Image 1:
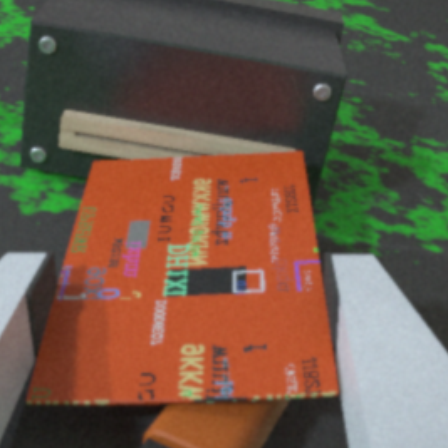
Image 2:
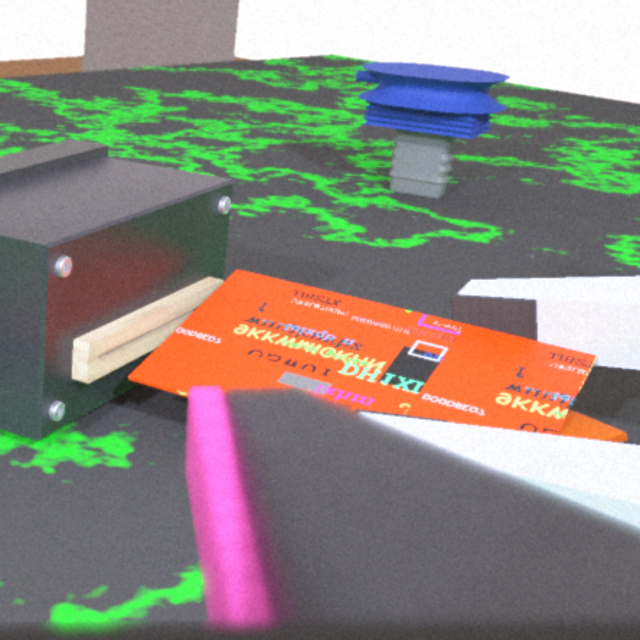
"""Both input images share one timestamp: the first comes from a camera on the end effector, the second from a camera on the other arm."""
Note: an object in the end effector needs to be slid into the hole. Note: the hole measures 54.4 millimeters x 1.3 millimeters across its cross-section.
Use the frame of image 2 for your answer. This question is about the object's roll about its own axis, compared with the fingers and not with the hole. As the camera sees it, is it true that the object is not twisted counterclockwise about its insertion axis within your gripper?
No
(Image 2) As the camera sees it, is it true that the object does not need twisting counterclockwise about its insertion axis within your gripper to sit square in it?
Yes
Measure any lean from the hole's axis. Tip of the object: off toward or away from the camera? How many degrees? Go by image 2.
Toward, 2°
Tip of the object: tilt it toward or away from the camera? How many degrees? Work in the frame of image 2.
Away, 2°
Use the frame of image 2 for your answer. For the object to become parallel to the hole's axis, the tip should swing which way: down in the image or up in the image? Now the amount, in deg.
1° down
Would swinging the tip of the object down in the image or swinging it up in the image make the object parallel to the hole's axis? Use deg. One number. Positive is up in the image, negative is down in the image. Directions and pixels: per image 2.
-1
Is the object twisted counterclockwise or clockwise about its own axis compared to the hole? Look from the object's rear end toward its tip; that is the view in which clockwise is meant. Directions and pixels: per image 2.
Counterclockwise
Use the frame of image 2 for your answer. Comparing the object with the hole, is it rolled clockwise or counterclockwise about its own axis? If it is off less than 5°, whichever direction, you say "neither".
Counterclockwise
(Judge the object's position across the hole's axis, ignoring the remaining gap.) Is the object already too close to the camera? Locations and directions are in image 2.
No
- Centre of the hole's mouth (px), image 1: [176, 151]
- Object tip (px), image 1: [197, 157]
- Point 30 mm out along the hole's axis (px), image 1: [165, 209]
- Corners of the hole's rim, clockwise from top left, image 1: [78, 132], [275, 165], [274, 170], [78, 136]
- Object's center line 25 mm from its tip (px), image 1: [193, 209]
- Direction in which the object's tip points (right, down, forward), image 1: [-0.03, -0.51, 0.86]
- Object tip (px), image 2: [185, 320]
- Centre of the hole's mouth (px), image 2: [160, 327]
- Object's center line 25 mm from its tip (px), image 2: [284, 347]
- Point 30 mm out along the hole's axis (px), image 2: [278, 357]
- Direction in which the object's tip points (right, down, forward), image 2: [-0.84, -0.28, 0.47]
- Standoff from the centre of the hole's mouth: 3.5 mm
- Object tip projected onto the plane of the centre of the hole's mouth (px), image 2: [172, 317]
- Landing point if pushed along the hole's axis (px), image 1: [198, 151]
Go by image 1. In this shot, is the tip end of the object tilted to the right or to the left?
It's tilted to the left.
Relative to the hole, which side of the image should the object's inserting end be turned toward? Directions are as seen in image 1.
Right
